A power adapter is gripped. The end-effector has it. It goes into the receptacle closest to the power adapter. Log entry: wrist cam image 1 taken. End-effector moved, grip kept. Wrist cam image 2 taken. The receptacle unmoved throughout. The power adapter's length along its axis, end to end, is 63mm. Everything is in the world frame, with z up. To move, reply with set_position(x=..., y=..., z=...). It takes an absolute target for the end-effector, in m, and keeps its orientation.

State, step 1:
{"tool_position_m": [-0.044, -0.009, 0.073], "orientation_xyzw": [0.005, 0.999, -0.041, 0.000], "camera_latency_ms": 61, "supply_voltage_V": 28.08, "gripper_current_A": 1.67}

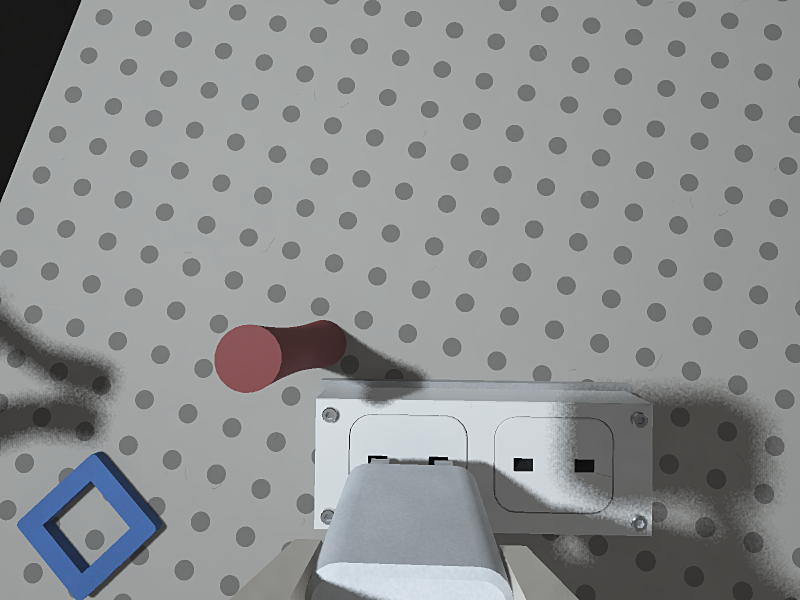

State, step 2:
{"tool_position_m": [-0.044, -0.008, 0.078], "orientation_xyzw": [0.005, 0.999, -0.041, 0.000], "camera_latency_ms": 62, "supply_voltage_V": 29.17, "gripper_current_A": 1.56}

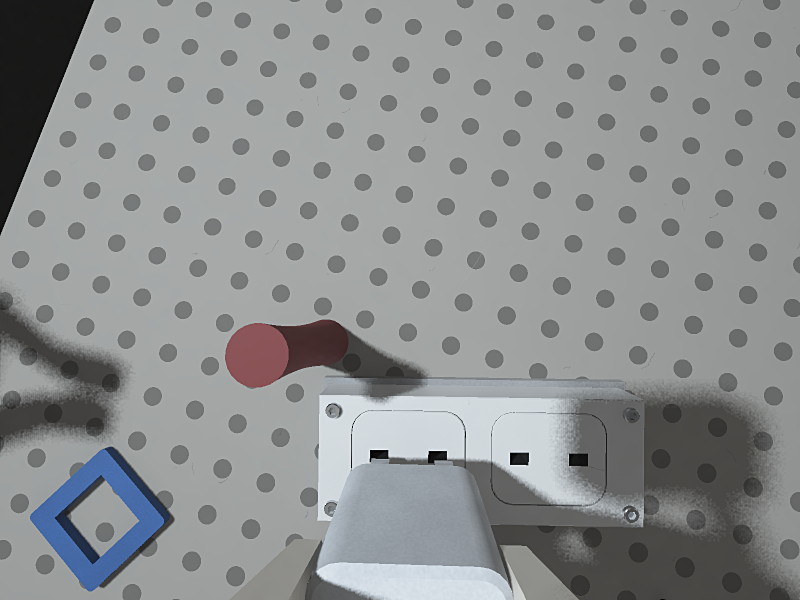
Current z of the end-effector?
0.078 m

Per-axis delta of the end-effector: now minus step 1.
[0.000, 0.001, 0.005]
